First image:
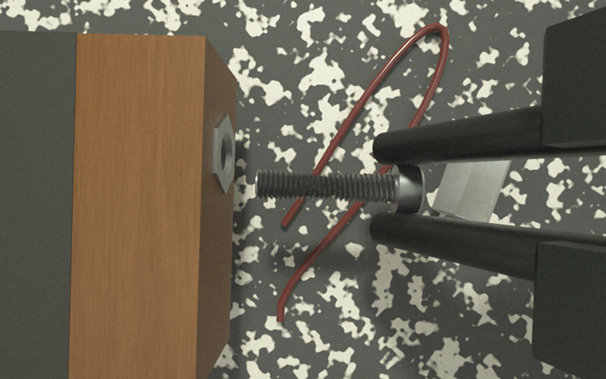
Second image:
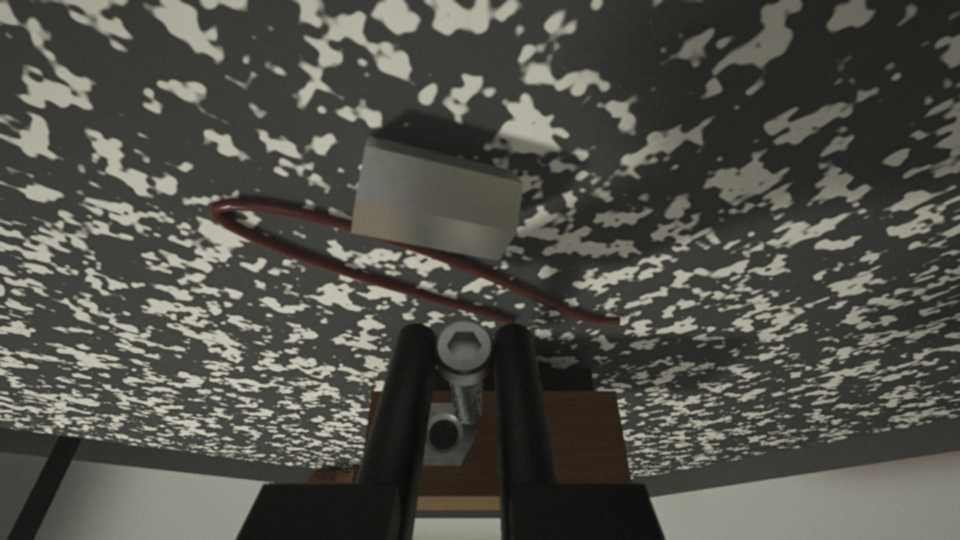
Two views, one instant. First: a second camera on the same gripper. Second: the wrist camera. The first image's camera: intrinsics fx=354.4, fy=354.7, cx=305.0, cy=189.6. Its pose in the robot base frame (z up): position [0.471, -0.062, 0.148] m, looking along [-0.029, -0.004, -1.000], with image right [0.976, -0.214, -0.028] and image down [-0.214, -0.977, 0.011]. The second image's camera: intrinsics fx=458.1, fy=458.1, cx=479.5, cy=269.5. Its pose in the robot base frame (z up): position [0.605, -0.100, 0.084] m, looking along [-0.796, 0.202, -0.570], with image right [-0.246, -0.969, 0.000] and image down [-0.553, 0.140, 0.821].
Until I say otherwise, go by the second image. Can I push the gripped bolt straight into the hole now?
Not yet. Move the gripped bolt 9.8 mm left and 3.6 mm toward the camera. Then slide it straight in.
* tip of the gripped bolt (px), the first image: x=257, y=184
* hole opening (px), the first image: x=226, y=154
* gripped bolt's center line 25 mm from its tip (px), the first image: x=334, y=186
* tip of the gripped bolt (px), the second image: x=468, y=410
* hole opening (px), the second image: x=443, y=433
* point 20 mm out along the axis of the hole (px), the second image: x=439, y=415
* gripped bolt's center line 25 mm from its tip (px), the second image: x=466, y=384
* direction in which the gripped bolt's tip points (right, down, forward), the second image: [0.00, 0.57, 0.82]
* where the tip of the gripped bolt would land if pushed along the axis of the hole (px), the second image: x=468, y=418
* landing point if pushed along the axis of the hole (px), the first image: x=230, y=183

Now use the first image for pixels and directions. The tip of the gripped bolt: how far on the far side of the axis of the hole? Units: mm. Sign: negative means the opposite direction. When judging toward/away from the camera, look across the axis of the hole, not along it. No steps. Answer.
+4.9
